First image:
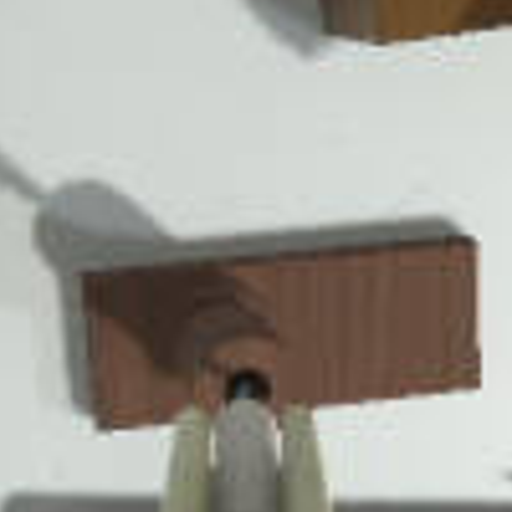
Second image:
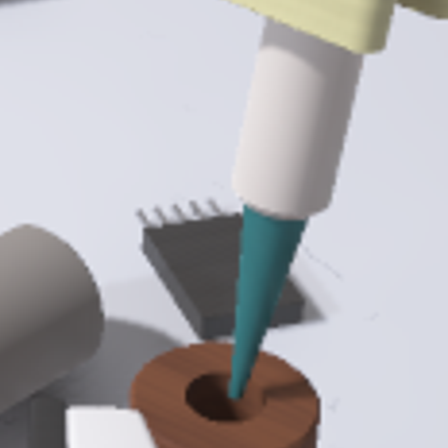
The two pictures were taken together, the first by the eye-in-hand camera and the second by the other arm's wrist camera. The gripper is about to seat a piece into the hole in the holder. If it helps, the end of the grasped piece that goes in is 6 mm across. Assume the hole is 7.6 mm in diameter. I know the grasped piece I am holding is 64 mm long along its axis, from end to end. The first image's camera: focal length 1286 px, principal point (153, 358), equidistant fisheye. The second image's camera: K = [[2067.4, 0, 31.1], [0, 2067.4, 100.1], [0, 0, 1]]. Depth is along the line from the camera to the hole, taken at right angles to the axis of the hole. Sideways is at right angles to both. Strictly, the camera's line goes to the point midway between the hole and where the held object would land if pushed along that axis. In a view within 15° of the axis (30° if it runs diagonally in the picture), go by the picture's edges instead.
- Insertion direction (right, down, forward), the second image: [-0.03, 0.86, 0.50]
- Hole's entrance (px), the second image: (225, 397)
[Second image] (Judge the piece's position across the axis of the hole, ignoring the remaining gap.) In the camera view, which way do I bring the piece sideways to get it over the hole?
To the left
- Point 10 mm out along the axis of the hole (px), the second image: (233, 308)
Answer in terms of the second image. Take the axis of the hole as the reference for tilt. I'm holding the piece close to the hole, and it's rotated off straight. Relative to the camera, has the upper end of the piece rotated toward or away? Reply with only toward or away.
away
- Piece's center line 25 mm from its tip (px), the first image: (245, 439)
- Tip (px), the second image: (236, 396)
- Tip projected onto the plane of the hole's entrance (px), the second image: (235, 398)
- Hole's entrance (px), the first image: (247, 391)
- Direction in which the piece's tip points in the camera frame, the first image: [0.06, -0.27, 0.96]
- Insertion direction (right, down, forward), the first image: [-0.10, -0.28, 0.95]
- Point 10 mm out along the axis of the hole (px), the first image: (258, 411)
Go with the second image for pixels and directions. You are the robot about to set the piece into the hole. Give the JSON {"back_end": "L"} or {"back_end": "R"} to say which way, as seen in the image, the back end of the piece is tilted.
{"back_end": "R"}
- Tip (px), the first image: (244, 386)
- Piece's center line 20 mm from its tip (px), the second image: (278, 204)
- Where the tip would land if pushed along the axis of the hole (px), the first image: (244, 386)
